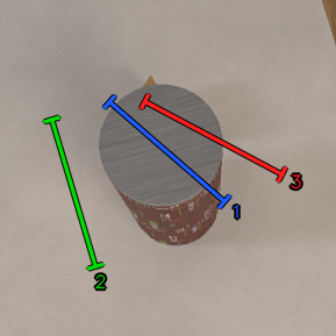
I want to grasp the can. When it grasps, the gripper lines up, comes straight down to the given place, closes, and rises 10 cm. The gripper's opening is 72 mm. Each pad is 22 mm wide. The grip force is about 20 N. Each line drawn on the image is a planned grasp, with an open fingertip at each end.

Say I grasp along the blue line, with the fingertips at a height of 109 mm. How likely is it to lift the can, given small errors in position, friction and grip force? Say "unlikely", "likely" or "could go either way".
likely
